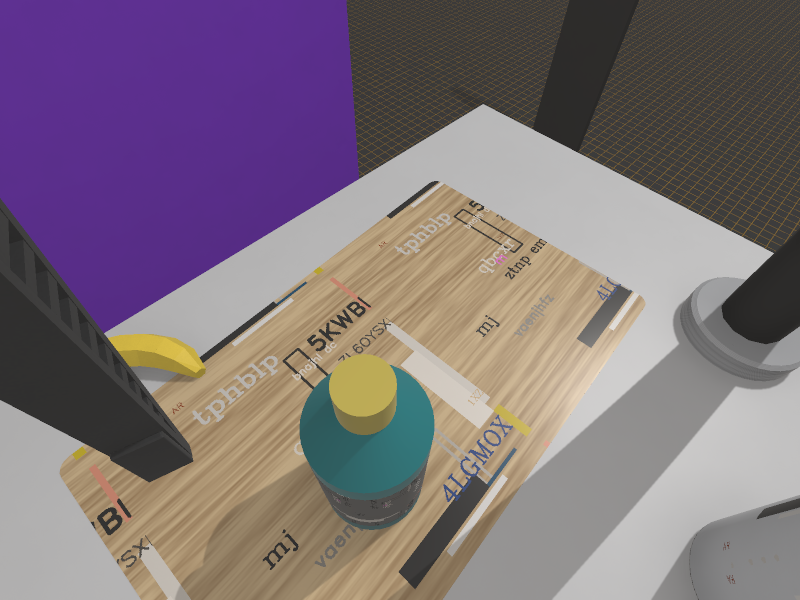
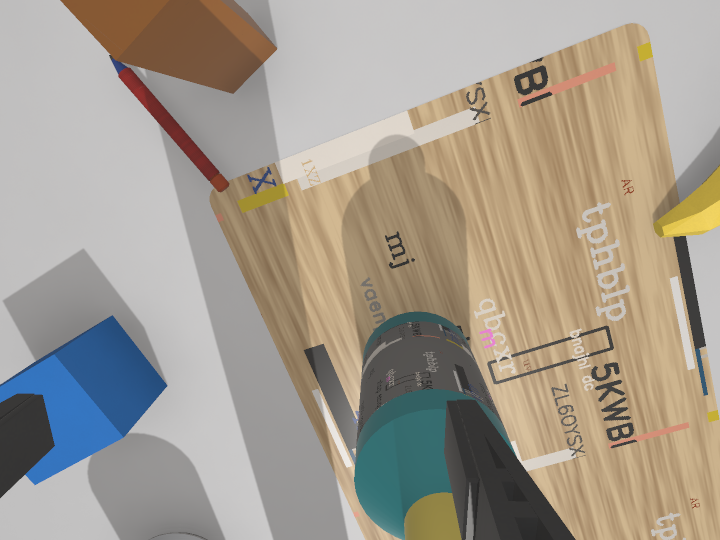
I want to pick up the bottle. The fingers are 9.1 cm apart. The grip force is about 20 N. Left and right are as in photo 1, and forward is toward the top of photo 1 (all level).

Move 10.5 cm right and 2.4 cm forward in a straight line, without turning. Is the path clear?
Yes.
